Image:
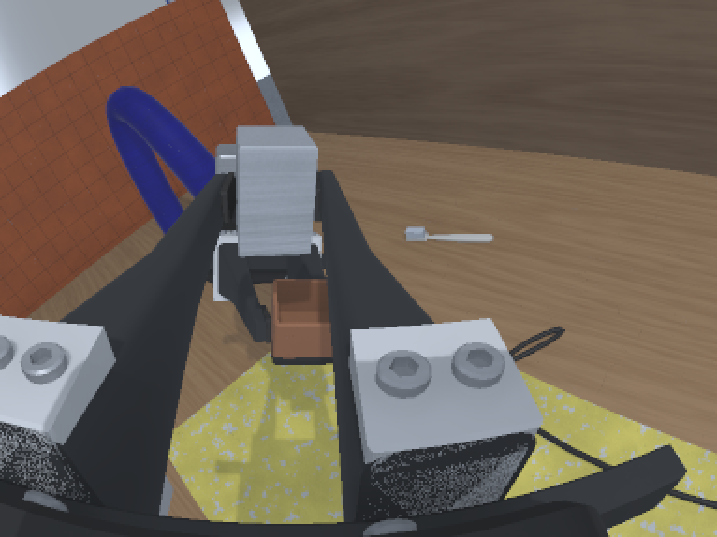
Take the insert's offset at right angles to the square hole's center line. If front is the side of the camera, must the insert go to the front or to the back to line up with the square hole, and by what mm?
To the back, 2.4 mm.
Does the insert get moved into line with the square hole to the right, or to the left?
right
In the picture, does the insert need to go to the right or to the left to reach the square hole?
It needs to go to the right.
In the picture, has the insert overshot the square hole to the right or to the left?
It has overshot to the left.
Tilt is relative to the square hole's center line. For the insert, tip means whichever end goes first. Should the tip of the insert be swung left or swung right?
It should be swung left.
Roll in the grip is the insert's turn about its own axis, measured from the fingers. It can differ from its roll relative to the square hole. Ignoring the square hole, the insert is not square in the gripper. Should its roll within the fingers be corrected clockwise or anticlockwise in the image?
Clockwise
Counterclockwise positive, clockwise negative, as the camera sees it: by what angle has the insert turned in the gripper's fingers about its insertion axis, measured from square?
10°
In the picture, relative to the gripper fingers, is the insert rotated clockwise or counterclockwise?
It's rotated counterclockwise.
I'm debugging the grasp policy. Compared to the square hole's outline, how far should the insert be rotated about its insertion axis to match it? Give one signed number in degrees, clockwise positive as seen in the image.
5°
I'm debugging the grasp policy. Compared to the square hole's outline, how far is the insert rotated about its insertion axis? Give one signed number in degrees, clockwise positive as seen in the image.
-5°
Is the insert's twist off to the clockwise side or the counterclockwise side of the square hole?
counterclockwise
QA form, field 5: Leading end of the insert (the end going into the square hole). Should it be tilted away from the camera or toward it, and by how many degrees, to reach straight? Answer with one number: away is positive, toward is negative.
7°
